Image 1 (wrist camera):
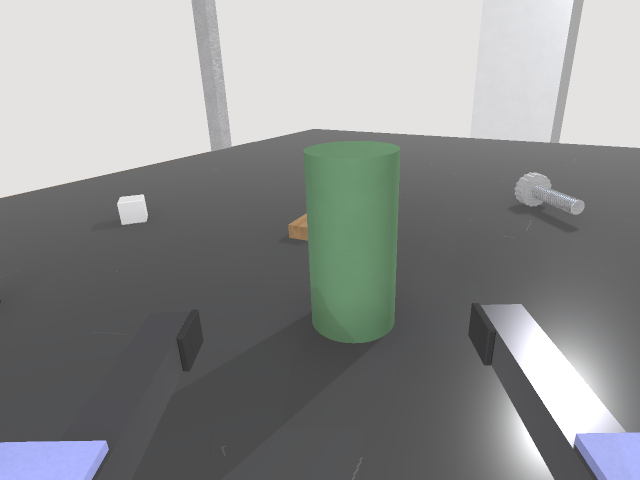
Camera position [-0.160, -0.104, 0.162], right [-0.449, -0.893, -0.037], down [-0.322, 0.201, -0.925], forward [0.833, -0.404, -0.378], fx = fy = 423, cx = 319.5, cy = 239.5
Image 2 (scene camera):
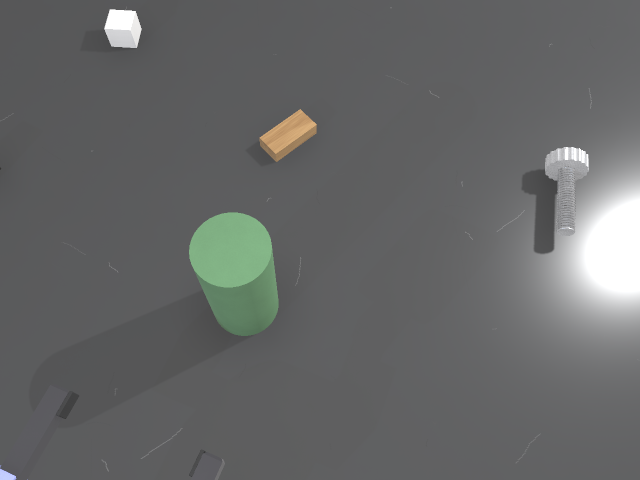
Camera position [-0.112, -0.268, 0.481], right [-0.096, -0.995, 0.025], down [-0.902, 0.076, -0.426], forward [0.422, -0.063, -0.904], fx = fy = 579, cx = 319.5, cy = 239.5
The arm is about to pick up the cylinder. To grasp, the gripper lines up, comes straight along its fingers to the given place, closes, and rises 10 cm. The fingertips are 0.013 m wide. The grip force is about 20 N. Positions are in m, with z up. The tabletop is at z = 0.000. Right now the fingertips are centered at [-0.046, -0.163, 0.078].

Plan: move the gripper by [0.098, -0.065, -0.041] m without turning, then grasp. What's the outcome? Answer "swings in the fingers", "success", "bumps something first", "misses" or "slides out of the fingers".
success

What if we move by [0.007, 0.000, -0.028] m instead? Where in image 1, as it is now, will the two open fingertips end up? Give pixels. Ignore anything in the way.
[207, 376] and [449, 372]

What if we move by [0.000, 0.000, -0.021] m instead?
[209, 372] and [463, 367]

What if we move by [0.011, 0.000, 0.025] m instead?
[186, 251] and [453, 244]

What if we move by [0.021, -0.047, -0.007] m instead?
[299, 286] and [512, 280]
